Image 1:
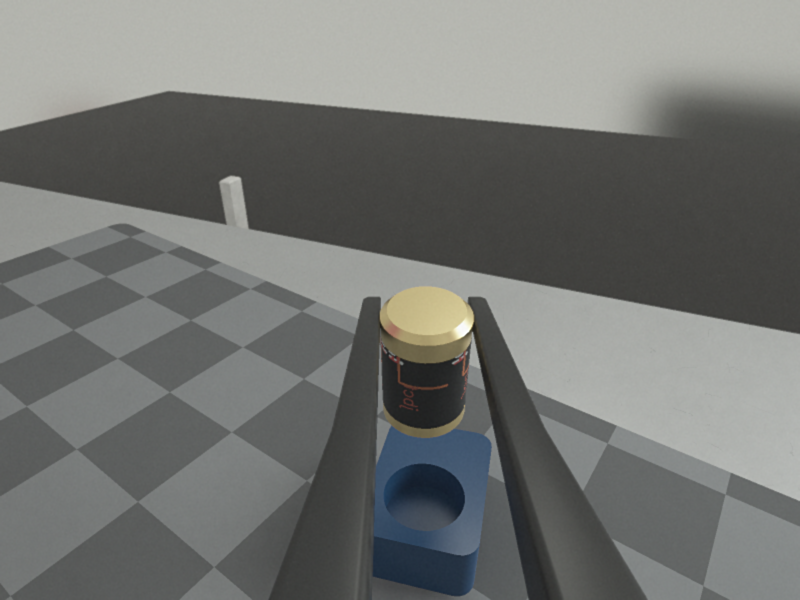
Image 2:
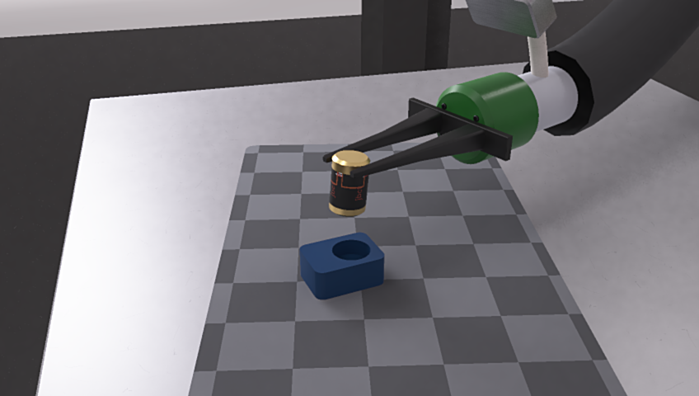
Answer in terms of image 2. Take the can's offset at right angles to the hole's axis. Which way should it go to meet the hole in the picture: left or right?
Right

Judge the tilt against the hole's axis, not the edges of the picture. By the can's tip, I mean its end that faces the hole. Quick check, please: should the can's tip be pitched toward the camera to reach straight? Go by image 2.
No

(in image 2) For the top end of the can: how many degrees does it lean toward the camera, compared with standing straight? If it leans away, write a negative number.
-3°

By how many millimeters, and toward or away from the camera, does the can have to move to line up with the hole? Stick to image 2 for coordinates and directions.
3.9 mm away from the camera.

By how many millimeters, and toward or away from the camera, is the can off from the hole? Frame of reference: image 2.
3.9 mm toward the camera.

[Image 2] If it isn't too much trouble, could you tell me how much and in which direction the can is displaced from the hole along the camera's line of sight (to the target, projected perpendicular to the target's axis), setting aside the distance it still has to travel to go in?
3.9 mm toward the camera

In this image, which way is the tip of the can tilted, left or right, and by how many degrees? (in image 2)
Left, 5 degrees
